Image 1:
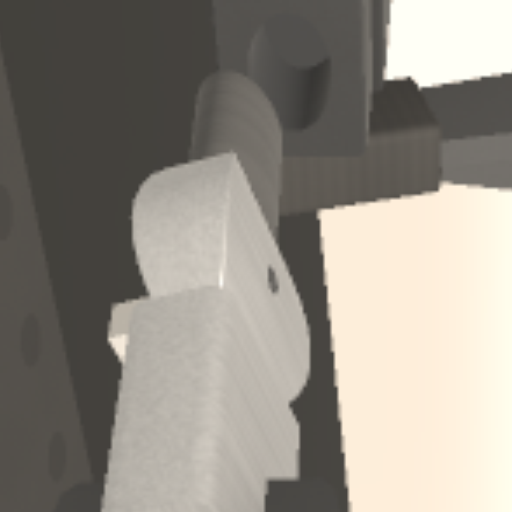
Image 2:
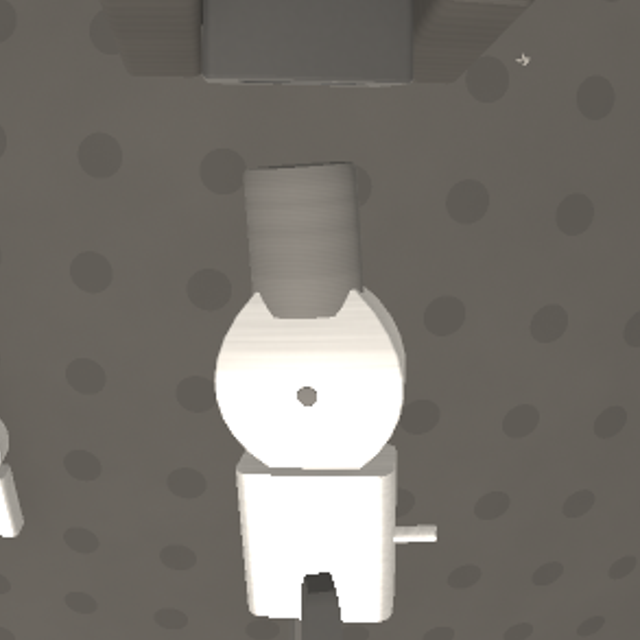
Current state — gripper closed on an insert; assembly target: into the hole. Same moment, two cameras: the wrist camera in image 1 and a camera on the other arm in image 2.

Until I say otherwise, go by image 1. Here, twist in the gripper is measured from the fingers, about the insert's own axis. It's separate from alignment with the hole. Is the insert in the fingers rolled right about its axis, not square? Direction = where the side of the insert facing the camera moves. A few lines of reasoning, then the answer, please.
Across its tip, its midline runs from (205, 129) to (274, 111)
Square in the fingers, that would run from (203, 121) to (276, 120)
So it's rolled about 16° left
Answer: no
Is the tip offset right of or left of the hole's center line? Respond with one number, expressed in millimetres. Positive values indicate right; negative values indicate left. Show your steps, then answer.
Tip at (240, 120), hole at (290, 73)
Gap along the axis ≈ 10.1 mm
Pushed straight in, it lands at (249, 76)
Its miss has a component of 39.0 px left
Scale that way ≈ 8.73 px/mm
Offset = 39.0 / 8.73 = 4.5 mm
Answer: -4.5
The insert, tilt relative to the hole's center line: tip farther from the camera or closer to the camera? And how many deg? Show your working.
Tip at (240, 120)
50 mm back along its center line: (210, 454)
If it were straight, that would be at (176, 416)
The difference has a component of 33.8 px farther from the camera
At about 8.5 px/mm, that's 33.8 / 8.5 = 4.0 mm
Its tail end leans asin(4.0 / 50) = 5° that way, so its tip points closer to the camera
Answer: closer, 5°
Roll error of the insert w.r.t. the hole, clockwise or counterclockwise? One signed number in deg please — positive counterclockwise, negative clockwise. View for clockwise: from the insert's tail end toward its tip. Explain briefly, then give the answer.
Across its tip, its midline runs from (205, 129) to (274, 111)
Matched to the hole, that would run from (203, 121) to (276, 120)
So it's rolled about 16° counterclockwise
Answer: 16
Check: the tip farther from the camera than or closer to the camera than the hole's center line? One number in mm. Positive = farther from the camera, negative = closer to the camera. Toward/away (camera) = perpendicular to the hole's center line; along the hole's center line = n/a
1.5
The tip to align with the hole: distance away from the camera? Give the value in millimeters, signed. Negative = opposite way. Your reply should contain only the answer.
-1.5
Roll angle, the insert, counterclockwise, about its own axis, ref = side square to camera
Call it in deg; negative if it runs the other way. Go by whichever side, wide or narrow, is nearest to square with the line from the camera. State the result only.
24
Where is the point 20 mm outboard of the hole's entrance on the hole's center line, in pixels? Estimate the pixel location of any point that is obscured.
(273, 165)
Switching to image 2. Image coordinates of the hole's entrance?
(301, 83)
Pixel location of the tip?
(299, 165)
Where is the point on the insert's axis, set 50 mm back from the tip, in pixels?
(319, 520)
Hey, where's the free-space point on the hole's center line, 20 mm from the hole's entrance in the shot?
(297, 252)
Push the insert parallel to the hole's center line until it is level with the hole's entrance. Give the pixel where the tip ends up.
(300, 84)
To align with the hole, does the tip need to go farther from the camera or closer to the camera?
closer
